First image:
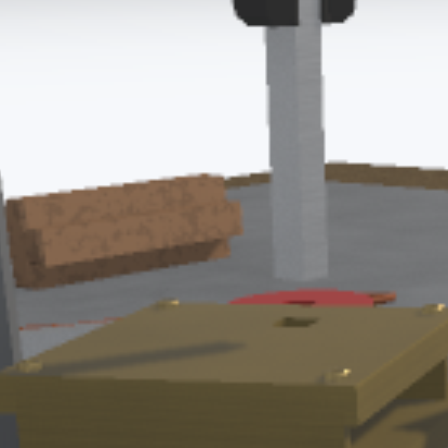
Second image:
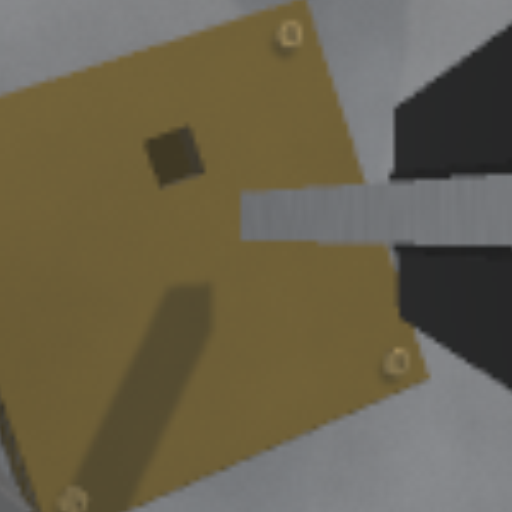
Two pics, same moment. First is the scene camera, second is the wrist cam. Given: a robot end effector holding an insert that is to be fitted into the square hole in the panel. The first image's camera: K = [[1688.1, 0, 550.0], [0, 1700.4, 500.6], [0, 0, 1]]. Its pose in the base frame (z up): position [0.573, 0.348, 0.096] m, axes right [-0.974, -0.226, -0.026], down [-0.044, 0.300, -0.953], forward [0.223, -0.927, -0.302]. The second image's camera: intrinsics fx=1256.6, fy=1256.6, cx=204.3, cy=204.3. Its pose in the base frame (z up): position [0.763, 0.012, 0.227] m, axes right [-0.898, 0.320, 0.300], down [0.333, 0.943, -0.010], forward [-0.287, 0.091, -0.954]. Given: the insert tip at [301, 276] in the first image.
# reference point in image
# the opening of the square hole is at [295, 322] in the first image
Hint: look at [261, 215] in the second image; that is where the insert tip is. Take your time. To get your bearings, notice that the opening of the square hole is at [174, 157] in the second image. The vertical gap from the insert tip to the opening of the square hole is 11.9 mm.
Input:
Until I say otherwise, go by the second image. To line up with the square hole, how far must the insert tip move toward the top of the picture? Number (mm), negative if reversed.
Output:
10.6

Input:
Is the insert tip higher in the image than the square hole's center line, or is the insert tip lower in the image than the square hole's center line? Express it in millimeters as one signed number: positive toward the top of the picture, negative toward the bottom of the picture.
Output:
-10.6
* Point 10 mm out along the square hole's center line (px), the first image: [292, 274]
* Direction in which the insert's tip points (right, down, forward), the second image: [-0.34, 0.02, 0.94]
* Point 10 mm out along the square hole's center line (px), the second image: [192, 154]
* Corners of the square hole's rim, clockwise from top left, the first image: [269, 326], [284, 317], [322, 318], [307, 326]

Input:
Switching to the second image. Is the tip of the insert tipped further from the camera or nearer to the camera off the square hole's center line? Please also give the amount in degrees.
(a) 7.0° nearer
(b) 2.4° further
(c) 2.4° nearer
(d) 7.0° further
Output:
c

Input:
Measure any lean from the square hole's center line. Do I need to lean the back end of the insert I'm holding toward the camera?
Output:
Yes.

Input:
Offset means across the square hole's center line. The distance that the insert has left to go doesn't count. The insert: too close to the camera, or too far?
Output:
Too far

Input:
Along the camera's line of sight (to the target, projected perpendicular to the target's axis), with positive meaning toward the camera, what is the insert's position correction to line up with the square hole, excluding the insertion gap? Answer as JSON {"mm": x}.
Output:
{"mm": 10.2}

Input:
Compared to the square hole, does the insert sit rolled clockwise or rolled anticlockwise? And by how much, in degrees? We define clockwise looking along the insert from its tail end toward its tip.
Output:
Clockwise, 18.4°

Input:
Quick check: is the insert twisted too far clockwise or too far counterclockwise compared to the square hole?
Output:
clockwise
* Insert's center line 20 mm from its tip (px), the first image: [297, 174]

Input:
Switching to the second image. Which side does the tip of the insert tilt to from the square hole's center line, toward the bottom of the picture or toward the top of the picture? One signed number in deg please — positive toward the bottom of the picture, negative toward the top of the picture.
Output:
0.2
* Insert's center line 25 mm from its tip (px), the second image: [329, 214]
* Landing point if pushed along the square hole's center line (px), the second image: [237, 215]
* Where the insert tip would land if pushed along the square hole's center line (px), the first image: [305, 336]

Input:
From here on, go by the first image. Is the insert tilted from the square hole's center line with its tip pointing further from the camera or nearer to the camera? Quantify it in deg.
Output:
Further, 1.3°
